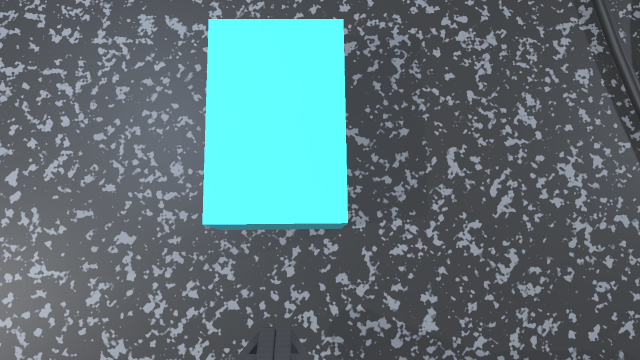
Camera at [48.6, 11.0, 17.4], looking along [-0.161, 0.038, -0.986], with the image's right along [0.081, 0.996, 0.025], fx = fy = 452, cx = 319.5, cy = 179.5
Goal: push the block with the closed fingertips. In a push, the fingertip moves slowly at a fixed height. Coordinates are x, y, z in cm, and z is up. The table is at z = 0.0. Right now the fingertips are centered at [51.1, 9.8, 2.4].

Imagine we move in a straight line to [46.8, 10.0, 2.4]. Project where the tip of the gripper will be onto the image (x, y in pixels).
[274, 202]

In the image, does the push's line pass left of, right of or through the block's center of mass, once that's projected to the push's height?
Through it

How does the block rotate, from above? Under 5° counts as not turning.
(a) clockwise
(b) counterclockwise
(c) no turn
c
